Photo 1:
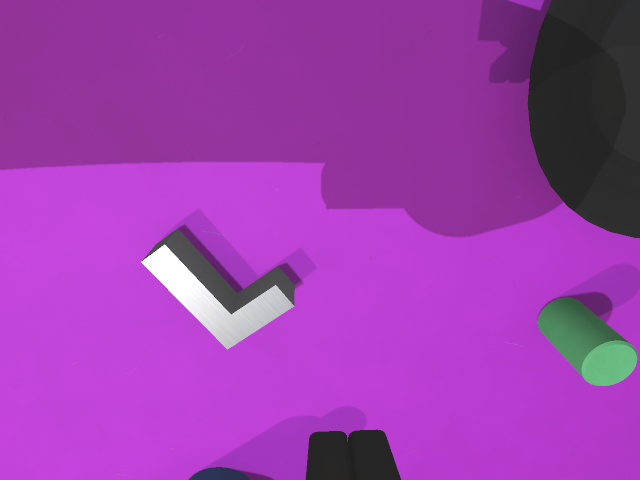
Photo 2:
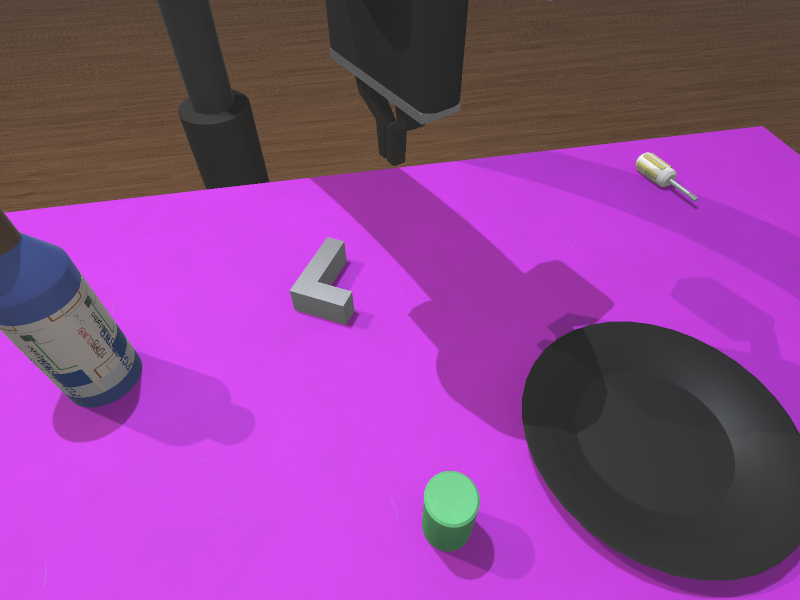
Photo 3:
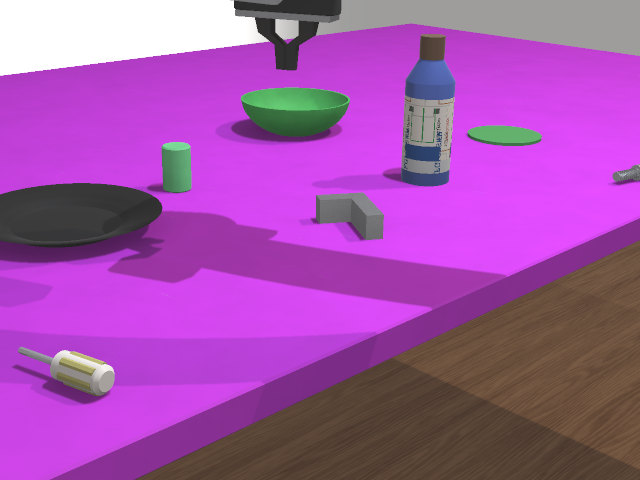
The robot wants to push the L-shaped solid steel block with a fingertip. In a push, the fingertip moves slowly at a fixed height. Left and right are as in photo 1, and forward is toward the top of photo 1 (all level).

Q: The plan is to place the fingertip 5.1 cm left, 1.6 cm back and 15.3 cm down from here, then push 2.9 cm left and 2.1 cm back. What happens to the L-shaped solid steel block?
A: It slides, and turns counterclockwise by about 40° (seen from above).
